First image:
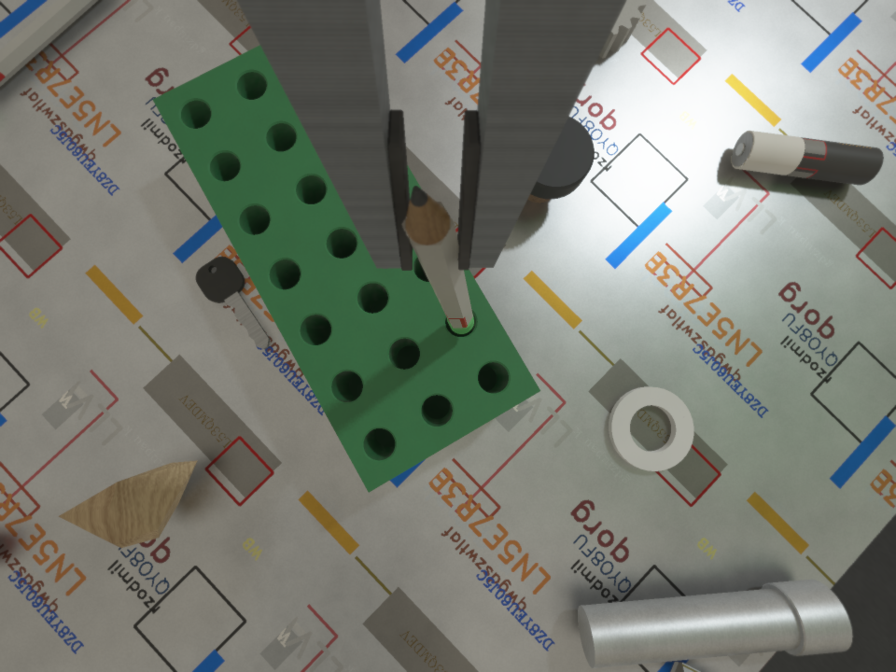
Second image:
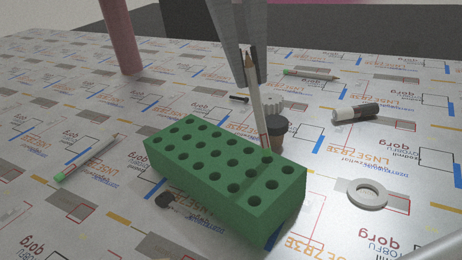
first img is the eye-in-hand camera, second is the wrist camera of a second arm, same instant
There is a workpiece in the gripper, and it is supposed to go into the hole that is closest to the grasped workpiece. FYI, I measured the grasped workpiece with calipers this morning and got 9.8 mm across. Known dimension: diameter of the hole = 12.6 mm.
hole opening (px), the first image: [460, 321]
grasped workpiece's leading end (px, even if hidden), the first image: [461, 322]
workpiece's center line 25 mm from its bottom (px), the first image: [457, 308]
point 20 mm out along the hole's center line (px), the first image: [463, 314]
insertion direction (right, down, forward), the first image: [-0.02, 0.10, 0.99]
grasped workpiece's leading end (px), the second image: [267, 154]
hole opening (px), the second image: [267, 159]
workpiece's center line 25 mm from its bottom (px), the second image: [263, 135]
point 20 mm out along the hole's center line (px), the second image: [266, 144]
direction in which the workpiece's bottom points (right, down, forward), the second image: [0.22, 0.82, 0.53]
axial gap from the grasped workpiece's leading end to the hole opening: 8 mm
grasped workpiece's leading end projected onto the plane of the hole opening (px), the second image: [267, 160]
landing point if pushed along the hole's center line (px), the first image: [460, 324]
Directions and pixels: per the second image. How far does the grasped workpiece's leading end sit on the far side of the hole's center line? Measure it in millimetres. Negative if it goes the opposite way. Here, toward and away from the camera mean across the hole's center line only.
-1
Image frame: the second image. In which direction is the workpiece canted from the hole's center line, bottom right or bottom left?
right
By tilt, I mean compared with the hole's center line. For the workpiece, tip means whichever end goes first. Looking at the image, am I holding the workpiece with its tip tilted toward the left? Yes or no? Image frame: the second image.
No
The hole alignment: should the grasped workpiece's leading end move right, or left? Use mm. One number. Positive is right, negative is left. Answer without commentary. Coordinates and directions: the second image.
0
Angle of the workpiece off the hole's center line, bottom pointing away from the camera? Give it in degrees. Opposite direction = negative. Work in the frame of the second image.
-1
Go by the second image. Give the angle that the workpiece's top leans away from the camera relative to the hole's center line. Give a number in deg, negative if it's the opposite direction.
1
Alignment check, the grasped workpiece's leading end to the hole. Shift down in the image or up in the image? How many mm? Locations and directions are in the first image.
up, 1 mm
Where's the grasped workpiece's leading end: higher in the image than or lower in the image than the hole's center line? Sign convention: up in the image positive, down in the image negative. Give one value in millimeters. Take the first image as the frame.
-1
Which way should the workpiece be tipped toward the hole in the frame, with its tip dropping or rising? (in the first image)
rising
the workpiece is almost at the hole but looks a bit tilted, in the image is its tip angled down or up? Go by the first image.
its tip is angled down.
